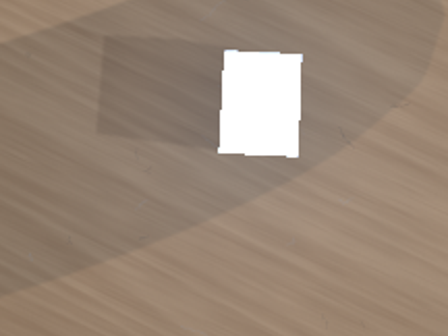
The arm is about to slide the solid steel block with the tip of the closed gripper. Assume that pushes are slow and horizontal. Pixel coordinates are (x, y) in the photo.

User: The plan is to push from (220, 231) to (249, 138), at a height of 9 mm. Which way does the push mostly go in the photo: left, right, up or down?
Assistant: up

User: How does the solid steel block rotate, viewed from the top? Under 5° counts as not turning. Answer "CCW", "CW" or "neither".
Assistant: neither
